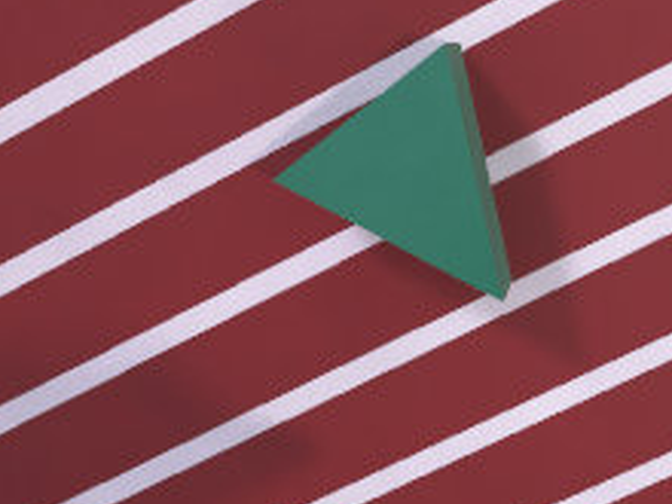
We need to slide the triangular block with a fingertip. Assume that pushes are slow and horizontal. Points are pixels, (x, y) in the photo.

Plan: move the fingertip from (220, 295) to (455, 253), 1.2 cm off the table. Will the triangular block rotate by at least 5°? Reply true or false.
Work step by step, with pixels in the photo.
In the photo, it goes mostly right.
The center of mass is at (417, 173).
The push's line passes below the center of mass.
Pushing right, below the center of mass, turns it counterclockwise.
Answer: true
